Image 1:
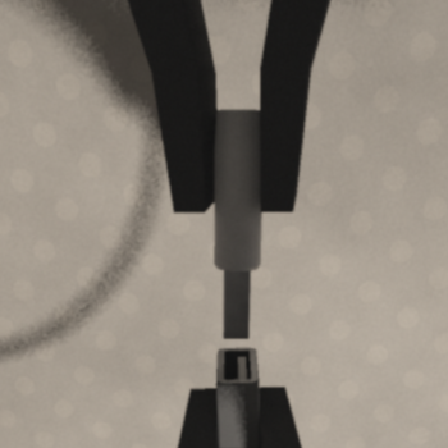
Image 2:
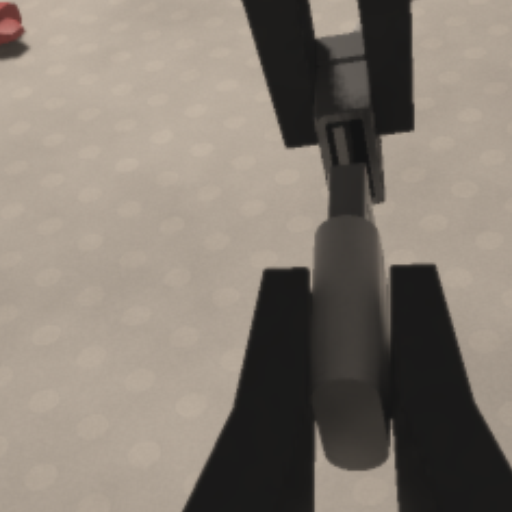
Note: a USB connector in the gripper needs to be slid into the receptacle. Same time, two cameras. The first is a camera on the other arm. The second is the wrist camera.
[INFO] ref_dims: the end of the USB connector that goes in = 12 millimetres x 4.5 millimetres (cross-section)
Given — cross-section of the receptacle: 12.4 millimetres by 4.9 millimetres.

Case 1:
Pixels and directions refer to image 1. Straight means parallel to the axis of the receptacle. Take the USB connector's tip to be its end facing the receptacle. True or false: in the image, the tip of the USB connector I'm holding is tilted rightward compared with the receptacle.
False
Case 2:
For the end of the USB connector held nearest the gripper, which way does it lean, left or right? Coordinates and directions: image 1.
right
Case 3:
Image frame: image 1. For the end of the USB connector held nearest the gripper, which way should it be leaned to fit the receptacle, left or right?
left
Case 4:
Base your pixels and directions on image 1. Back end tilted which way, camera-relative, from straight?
Away from the camera.
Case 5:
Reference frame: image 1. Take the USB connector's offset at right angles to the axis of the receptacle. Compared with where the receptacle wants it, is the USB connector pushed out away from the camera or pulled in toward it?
Pushed out
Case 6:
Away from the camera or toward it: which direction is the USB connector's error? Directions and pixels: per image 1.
Away from the camera.
